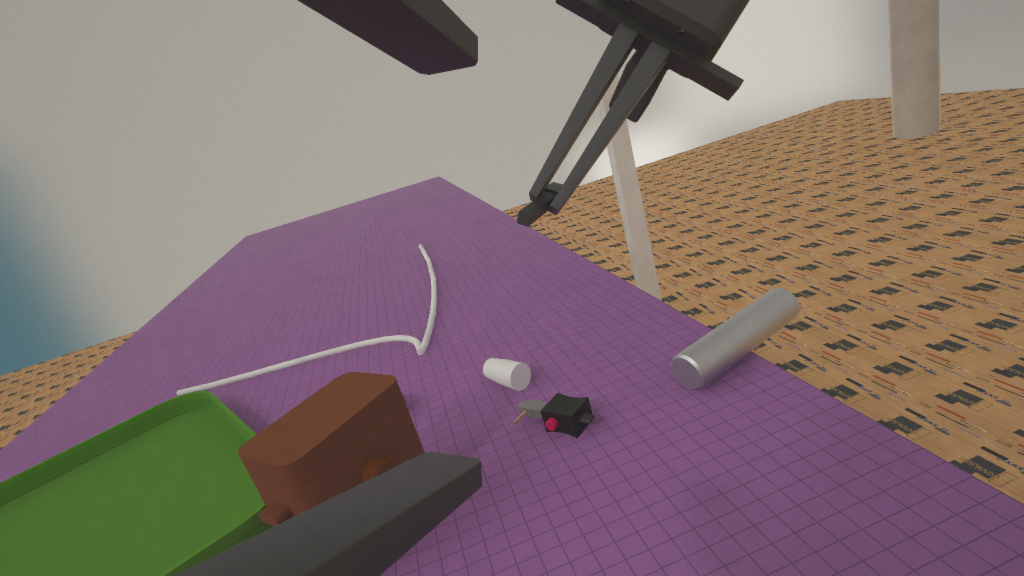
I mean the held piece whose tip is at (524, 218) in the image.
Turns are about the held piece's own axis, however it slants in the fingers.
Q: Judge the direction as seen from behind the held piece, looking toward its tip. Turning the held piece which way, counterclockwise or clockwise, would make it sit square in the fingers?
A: counterclockwise
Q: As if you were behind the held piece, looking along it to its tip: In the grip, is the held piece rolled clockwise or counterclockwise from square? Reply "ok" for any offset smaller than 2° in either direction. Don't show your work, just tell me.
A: clockwise
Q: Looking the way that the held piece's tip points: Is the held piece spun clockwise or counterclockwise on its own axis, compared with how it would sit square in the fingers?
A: clockwise
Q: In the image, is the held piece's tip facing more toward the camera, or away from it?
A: toward
